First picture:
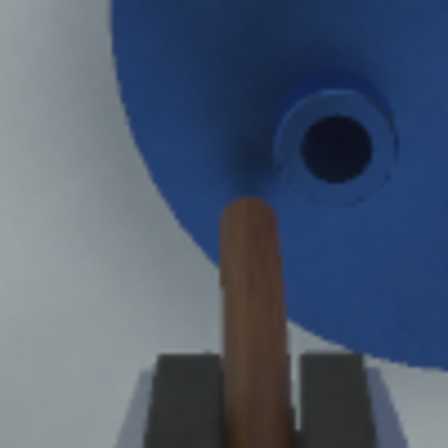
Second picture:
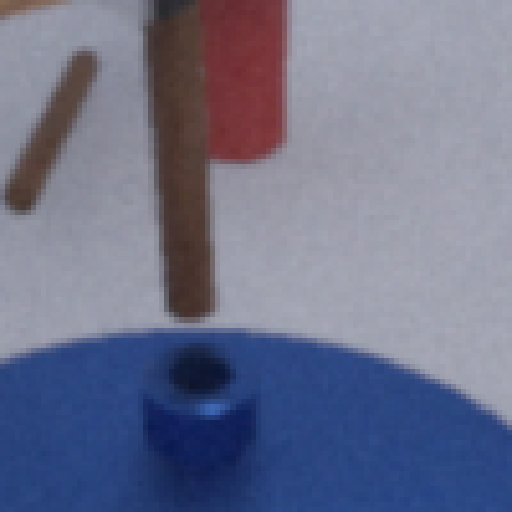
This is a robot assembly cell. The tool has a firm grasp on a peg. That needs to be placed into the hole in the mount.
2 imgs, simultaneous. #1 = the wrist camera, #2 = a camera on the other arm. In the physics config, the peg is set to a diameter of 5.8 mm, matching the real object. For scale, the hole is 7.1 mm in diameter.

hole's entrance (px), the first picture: [336, 149]
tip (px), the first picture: [248, 222]
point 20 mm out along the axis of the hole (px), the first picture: [346, 225]
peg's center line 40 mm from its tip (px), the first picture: [259, 432]
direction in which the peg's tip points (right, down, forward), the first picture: [-0.04, -0.41, 0.91]
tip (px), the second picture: [191, 310]
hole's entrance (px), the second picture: [200, 374]
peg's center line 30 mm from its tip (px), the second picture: [173, 54]
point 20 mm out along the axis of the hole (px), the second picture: [198, 204]
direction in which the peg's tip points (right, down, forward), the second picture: [0.09, 0.84, 0.54]
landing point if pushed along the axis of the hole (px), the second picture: [191, 314]
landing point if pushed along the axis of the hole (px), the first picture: [248, 220]
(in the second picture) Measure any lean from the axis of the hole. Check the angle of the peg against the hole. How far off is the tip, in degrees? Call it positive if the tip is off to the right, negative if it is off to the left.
+3°
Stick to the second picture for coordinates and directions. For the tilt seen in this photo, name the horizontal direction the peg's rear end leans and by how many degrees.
Left, 3°
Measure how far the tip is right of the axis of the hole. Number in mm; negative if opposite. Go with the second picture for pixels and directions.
-1
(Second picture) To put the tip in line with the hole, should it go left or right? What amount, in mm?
right, 1 mm
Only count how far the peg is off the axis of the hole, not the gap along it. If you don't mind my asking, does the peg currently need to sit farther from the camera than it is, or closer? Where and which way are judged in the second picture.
closer
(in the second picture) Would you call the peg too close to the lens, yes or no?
No
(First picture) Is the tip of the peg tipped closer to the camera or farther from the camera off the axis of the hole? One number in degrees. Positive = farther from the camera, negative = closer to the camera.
-2
